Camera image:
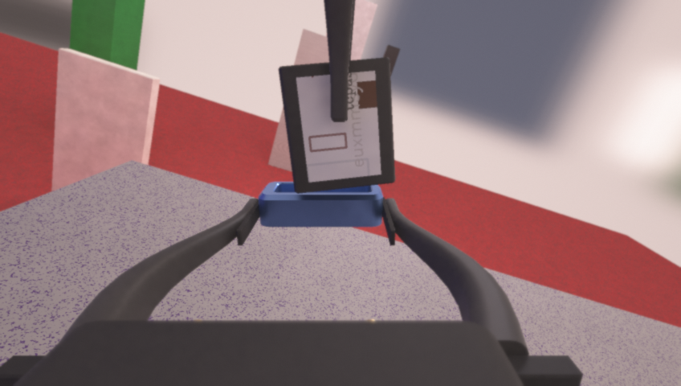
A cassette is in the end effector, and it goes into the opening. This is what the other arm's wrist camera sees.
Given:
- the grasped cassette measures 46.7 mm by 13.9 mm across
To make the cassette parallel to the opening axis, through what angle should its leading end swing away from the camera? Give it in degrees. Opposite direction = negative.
1

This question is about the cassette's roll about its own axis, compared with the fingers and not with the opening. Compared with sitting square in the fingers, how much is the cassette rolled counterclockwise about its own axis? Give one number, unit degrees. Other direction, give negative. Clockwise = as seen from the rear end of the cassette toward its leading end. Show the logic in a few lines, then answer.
Across its leading end, its midline runs from [297, 190] to [391, 179]
Square in the fingers, that would run from [297, 188] to [392, 181]
So it's rolled about 8° counterclockwise
Answer: 8

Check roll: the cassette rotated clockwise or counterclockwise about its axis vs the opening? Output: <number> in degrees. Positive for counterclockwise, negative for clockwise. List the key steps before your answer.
Across its leading end, its midline runs from [297, 190] to [391, 179]
Matched to the opening, that would run from [297, 188] to [392, 180]
So it's rolled about 6° counterclockwise
Answer: 6

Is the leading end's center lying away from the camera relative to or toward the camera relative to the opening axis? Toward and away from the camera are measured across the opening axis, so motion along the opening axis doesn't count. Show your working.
Leading end at [344, 184], opening at [323, 187]
Gap along the axis ≈ 5.3 mm
Pushed straight in, it lands at [344, 195]
Its miss has a component of 8.4 px toward the camera
Scale that way ≈ 0.64 px/mm
Offset = 8.4 / 0.64 = 13.1 mm
Answer: toward

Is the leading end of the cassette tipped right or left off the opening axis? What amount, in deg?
5 deg right

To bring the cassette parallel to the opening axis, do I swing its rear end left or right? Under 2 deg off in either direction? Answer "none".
right
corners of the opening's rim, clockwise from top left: [278, 182], [370, 182], [372, 192], [272, 192]
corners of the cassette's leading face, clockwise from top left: [297, 186], [388, 176], [394, 182], [296, 193]
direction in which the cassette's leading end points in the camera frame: [0.09, 0.96, 0.28]
